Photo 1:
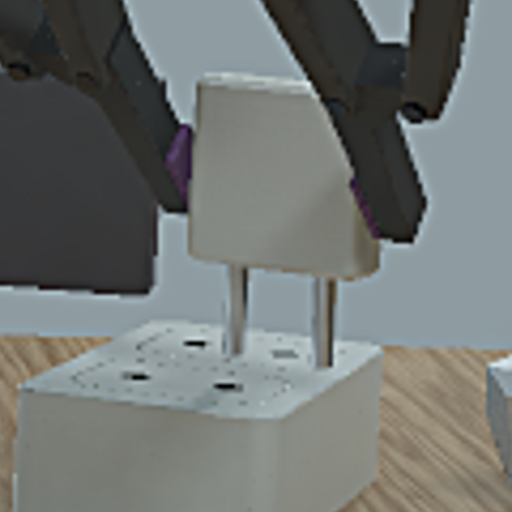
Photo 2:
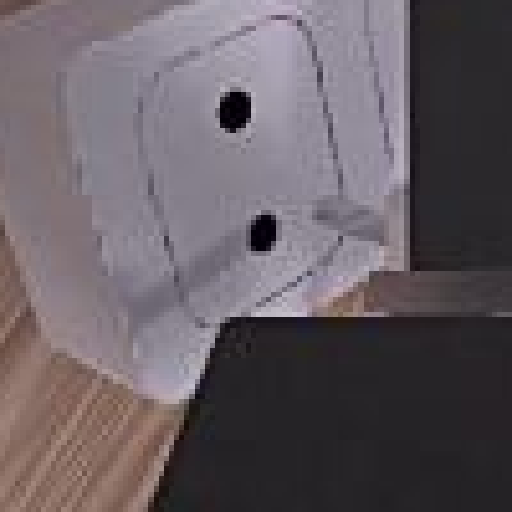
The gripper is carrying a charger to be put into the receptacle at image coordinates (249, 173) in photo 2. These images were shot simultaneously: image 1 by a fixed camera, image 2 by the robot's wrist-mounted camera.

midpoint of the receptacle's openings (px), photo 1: [182, 381]
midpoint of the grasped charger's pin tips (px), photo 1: [276, 361]
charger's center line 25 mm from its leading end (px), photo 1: [284, 233]
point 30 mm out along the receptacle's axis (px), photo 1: [190, 228]
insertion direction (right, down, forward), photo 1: [-0.06, 1.00, 0.00]
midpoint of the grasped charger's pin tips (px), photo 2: [326, 272]
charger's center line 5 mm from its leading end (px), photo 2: [350, 280]
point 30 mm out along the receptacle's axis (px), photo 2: [407, 220]
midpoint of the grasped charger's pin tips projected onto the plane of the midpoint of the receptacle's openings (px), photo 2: [302, 263]
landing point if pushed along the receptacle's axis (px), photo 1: [275, 387]

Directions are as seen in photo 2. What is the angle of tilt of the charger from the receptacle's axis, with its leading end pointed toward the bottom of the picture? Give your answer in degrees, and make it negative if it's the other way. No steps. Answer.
0.0

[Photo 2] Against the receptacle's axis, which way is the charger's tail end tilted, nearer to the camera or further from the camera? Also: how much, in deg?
0.0°

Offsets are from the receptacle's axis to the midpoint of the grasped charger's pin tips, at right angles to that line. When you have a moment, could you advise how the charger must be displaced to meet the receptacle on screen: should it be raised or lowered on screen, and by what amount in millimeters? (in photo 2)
Raised, 10 mm

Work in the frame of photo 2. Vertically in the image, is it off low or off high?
Low

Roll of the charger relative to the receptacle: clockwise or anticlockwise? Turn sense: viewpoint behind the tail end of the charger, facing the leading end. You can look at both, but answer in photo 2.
clockwise

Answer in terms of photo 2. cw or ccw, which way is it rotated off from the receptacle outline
cw

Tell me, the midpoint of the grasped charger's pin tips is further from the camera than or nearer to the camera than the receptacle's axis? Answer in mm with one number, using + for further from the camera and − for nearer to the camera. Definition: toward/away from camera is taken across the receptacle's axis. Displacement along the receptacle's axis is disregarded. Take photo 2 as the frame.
15

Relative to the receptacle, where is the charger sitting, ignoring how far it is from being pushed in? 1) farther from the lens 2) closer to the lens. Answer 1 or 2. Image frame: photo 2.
1

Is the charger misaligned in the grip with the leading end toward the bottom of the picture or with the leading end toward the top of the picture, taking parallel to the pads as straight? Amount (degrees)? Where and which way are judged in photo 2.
0.1° up
